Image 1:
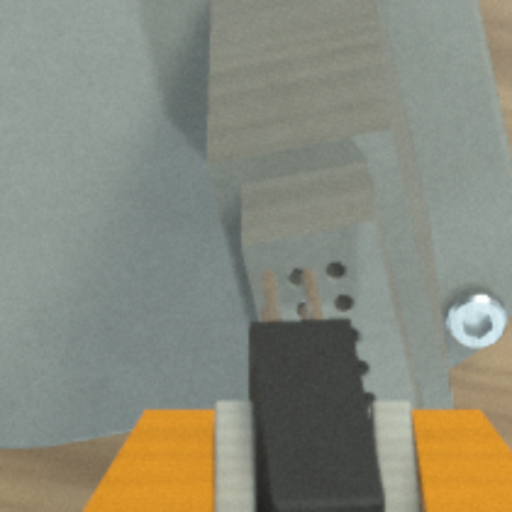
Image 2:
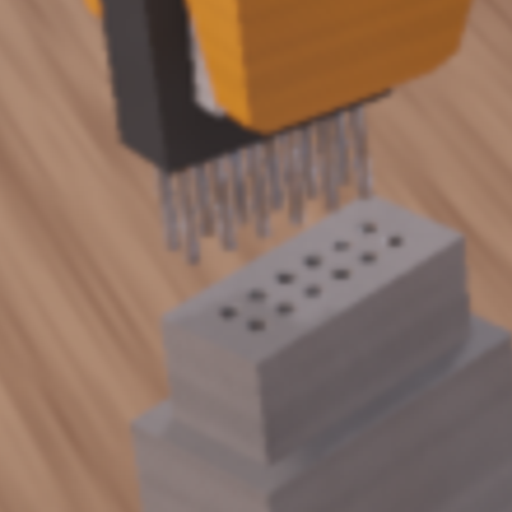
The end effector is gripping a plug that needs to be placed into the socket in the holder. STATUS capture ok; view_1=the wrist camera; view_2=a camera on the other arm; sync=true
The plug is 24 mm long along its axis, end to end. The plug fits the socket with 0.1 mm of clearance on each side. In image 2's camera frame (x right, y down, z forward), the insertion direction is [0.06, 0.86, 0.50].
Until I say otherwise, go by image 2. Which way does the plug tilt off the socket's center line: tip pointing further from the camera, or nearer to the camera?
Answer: nearer

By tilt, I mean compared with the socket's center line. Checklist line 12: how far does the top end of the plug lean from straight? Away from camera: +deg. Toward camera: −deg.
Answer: 4.5°

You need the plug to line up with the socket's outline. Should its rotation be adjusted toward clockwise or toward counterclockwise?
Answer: It should be adjusted toward counterclockwise.

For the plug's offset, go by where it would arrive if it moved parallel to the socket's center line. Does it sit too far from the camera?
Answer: No.

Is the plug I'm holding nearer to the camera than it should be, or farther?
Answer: It's nearer than it should be.

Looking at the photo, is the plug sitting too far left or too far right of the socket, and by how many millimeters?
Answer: Too far left, 2 mm

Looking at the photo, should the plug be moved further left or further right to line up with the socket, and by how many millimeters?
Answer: Further right, 2 mm
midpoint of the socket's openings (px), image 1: (336, 356)
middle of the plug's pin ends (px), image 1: (287, 362)
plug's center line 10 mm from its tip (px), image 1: (302, 462)
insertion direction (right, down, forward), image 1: [0.01, -0.30, 0.96]
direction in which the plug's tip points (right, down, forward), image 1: [-0.07, -0.32, 0.94]
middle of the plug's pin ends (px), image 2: (270, 221)
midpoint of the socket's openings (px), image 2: (314, 275)
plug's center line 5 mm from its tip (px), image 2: (261, 150)
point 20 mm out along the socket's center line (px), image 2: (285, 5)
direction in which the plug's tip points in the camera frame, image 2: [0.09, 0.90, 0.43]
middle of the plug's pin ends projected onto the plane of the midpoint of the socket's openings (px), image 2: (281, 322)
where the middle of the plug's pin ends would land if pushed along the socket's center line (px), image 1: (285, 296)
